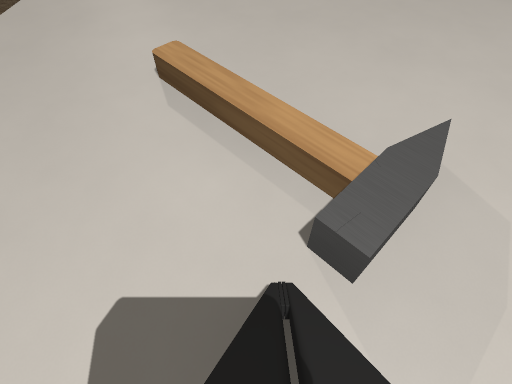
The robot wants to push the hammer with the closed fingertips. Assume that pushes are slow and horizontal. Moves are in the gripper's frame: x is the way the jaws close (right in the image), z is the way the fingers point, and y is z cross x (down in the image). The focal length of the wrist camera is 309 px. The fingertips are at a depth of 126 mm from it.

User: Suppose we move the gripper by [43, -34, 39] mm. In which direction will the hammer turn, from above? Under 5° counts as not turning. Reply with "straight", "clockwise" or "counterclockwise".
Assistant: straight
